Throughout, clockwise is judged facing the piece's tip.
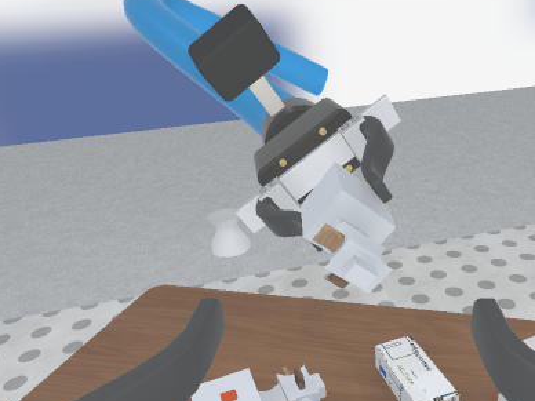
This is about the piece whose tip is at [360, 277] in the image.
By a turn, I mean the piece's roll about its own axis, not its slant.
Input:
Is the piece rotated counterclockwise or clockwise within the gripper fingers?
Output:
counterclockwise
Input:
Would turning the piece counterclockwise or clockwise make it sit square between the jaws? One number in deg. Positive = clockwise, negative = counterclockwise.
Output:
18
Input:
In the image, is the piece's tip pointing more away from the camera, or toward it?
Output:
toward
